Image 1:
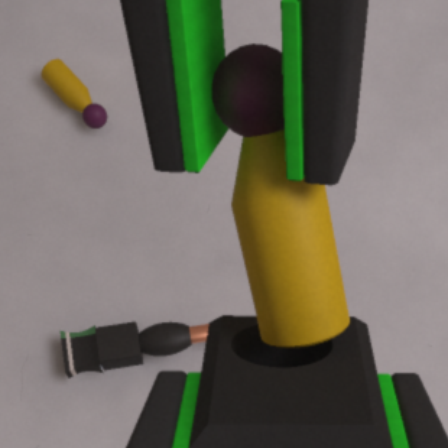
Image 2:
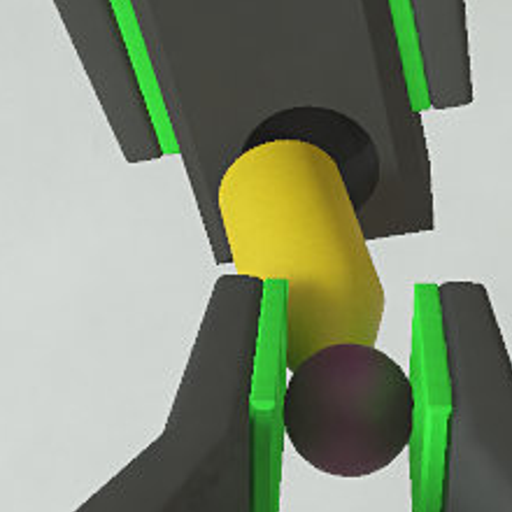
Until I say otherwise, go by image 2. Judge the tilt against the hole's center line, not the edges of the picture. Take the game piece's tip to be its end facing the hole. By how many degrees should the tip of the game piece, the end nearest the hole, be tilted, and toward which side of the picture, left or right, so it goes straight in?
13.3° to the right
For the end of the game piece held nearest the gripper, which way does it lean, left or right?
right
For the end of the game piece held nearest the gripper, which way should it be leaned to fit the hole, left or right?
left
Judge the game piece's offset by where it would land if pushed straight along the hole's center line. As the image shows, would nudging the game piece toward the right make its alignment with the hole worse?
No
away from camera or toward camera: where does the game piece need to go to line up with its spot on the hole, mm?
toward camera, 2.2 mm
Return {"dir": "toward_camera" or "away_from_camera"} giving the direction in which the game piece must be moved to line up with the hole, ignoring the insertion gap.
{"dir": "toward_camera"}
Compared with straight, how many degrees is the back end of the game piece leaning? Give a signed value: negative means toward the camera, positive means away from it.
+1.7°
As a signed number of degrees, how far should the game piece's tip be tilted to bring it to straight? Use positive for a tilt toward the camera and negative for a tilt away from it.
-1.7°
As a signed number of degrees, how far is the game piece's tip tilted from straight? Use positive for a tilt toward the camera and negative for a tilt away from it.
+1.7°
